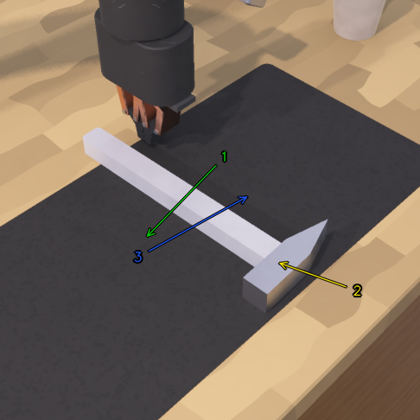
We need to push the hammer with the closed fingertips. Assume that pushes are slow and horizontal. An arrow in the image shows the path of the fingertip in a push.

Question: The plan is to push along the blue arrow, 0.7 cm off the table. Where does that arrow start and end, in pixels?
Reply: From (148, 251) to (246, 197)

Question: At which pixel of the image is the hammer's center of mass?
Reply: (268, 256)

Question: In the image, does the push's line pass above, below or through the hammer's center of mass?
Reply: Above it

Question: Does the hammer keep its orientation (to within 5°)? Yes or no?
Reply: No
